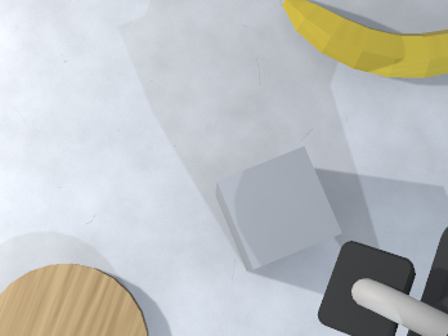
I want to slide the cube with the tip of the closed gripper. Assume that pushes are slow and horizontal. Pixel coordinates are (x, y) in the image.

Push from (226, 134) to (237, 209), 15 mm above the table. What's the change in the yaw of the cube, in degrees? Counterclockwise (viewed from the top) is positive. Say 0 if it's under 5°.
39

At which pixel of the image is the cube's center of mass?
(273, 212)

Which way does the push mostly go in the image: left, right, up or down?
down
